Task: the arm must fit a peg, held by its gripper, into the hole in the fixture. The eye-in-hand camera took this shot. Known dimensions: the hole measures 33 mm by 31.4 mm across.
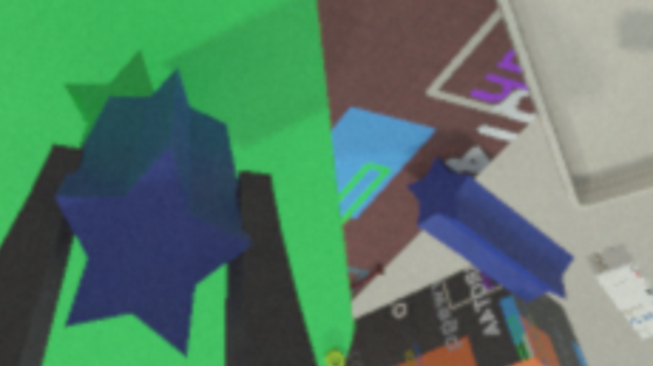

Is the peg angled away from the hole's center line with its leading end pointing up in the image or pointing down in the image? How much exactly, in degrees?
down, 4°
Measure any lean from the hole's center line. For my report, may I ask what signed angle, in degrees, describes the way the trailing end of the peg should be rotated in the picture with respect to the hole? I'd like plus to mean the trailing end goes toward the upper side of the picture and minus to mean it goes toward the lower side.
-4°
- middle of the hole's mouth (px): (125, 120)
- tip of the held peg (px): (163, 129)
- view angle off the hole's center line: 15°
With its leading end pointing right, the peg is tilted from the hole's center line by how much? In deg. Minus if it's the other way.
-1
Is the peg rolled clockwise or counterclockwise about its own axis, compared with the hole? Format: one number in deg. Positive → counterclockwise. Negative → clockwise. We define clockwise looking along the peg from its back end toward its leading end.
-1
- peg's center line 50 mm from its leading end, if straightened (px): (149, 210)
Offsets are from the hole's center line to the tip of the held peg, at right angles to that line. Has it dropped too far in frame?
No
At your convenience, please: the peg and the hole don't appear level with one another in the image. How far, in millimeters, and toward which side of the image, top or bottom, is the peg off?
Toward the top, 1.1 mm
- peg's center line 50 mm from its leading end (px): (154, 190)
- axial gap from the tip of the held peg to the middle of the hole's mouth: 12.4 mm
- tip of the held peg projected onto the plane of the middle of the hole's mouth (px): (165, 115)
